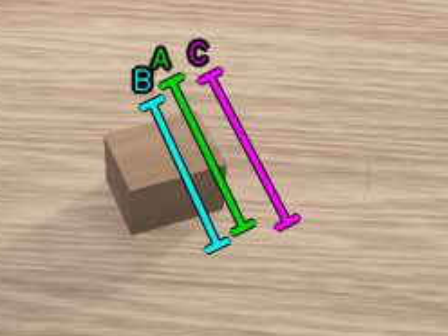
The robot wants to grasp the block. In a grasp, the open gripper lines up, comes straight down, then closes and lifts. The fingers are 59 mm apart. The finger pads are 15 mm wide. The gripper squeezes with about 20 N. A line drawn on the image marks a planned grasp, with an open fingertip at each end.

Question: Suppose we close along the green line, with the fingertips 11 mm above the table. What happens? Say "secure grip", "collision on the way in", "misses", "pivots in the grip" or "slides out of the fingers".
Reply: secure grip
